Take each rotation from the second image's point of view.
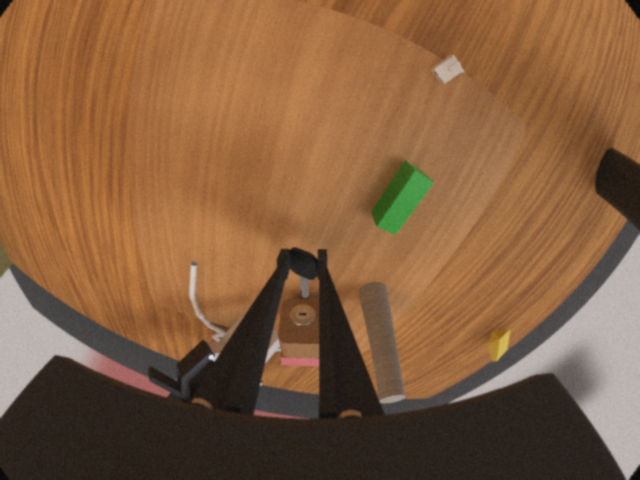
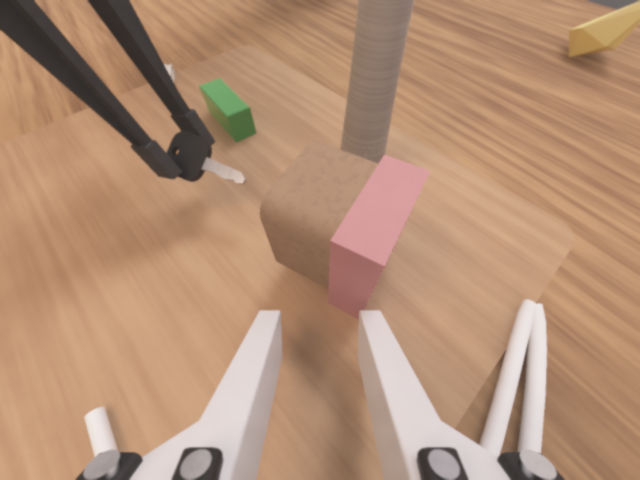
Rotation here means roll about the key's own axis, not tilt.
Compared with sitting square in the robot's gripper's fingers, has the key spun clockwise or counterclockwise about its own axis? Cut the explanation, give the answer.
Counterclockwise

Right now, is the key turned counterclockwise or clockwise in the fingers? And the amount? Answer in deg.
30° counterclockwise
